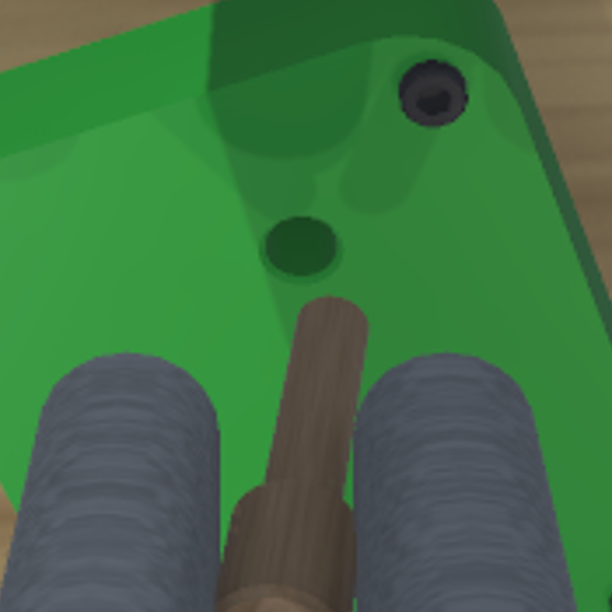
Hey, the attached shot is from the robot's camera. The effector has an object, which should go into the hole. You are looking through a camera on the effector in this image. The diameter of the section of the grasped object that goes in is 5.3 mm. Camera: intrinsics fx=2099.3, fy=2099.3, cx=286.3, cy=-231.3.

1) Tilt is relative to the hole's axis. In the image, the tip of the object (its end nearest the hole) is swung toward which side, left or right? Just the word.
right

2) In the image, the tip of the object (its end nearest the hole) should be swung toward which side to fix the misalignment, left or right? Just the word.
left

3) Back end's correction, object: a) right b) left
a

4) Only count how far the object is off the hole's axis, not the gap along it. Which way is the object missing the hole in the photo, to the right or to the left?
It's missing it to the right.

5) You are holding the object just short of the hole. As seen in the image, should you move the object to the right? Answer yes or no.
No
